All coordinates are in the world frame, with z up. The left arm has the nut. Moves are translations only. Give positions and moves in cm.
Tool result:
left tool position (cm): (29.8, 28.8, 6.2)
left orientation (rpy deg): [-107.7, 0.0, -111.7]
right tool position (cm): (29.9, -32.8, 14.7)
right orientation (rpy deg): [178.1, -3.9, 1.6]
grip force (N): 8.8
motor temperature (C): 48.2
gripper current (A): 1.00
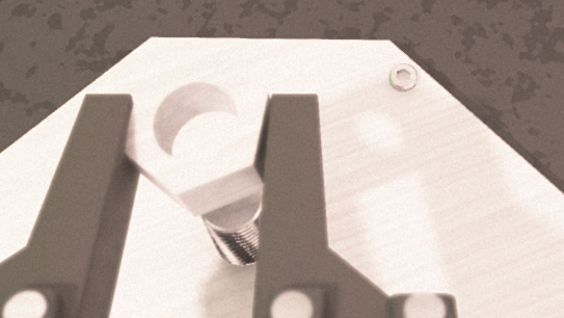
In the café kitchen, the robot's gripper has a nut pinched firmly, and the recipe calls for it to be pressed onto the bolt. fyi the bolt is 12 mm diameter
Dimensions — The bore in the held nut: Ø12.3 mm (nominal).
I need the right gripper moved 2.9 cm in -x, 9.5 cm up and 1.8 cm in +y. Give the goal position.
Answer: (27.0, -31.0, 24.2)
